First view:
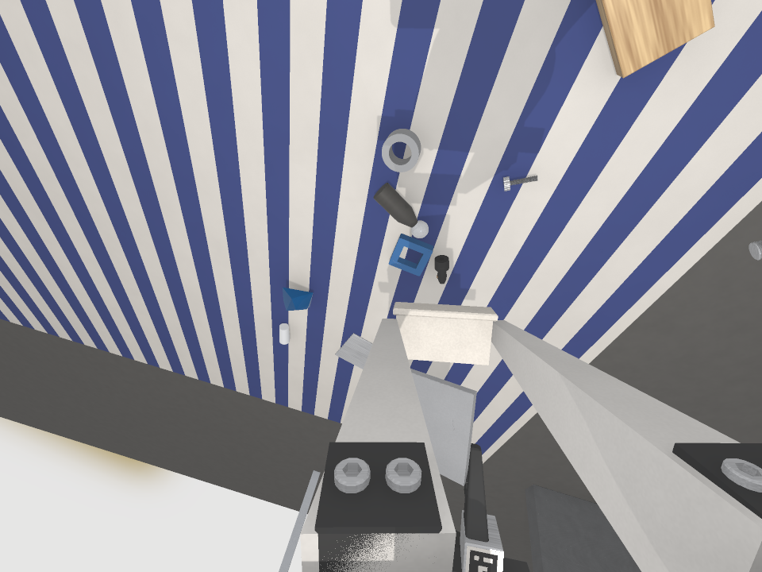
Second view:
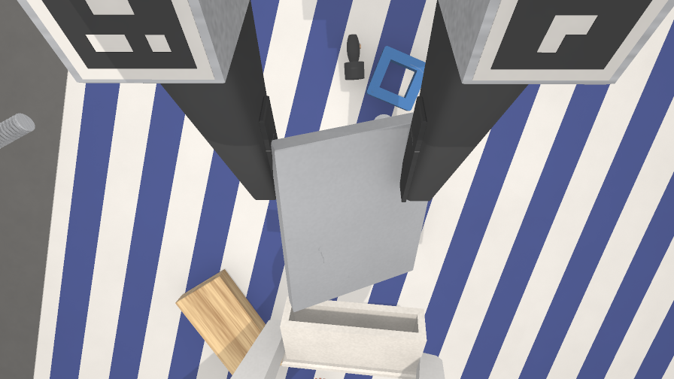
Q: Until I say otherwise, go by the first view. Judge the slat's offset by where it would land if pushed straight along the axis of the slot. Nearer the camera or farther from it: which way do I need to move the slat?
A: Nearer the camera.
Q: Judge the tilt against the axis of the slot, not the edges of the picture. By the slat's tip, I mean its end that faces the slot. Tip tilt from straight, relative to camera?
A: 2° toward the camera.
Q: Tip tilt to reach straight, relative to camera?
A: 2° away from the camera.
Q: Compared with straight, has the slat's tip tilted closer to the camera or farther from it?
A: Closer to the camera.
